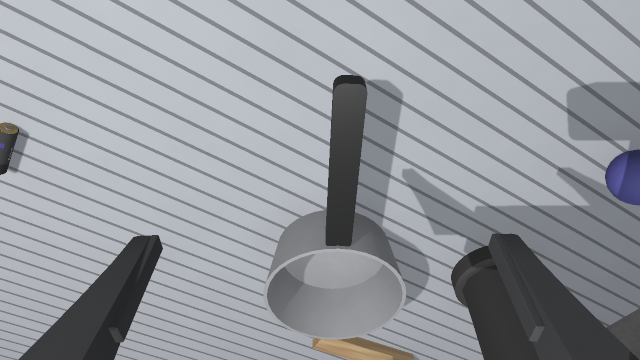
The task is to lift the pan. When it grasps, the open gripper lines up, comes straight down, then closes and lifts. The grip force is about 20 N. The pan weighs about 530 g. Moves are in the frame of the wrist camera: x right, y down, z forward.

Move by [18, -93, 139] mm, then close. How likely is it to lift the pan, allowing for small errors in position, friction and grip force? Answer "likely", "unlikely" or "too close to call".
unlikely

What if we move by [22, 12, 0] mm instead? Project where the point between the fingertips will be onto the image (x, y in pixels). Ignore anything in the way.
[392, 275]

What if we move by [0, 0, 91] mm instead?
[322, 216]
